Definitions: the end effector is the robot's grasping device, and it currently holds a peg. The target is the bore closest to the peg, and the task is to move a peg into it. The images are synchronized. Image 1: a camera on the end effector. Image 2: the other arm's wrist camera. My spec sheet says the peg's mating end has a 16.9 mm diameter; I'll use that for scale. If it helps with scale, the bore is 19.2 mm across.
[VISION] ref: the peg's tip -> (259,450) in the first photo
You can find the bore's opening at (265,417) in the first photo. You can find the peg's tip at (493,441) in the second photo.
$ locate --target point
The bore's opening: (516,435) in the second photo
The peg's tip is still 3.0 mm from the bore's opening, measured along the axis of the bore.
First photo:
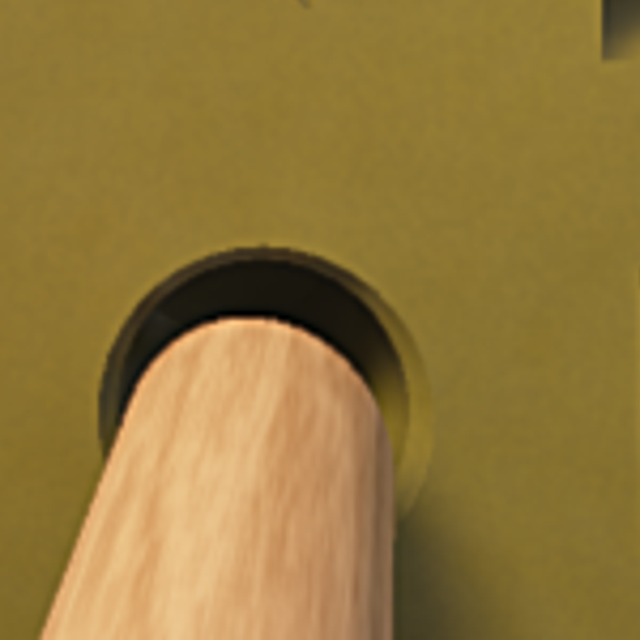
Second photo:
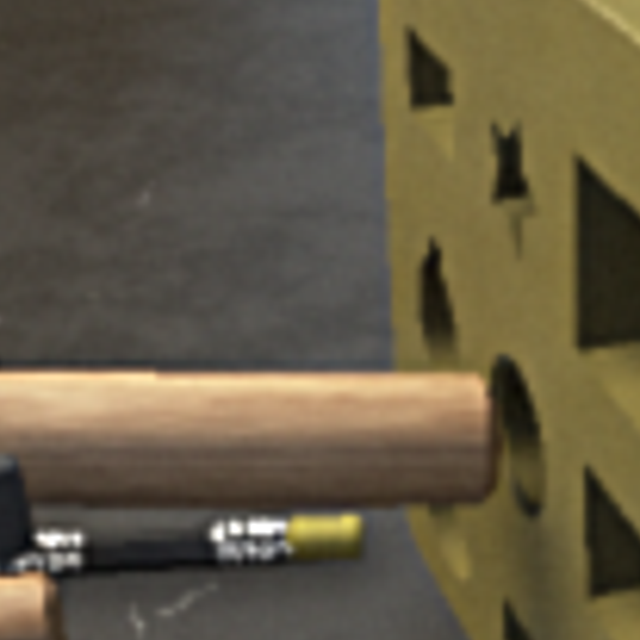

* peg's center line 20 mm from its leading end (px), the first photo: (232,592)
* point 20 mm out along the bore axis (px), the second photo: (368,464)
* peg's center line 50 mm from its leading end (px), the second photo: (105,440)
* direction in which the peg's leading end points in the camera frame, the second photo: [0.95, 0.02, 0.30]
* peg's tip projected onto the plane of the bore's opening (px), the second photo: (515,437)
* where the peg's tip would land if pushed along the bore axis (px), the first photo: (254,427)

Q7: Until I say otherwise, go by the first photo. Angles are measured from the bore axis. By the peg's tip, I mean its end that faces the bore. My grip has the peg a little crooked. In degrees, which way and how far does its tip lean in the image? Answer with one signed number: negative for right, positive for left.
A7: -9°

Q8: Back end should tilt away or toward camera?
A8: away

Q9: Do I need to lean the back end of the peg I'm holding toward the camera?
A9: No.

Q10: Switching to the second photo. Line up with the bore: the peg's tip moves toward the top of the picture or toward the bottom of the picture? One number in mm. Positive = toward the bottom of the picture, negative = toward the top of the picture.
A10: 0

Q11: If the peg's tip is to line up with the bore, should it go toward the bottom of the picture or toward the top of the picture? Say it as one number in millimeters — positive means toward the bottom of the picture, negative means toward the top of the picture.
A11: 0

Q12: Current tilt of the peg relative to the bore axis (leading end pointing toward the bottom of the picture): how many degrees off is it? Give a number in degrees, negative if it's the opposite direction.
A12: 11

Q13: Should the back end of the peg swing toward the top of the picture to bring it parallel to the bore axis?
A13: no
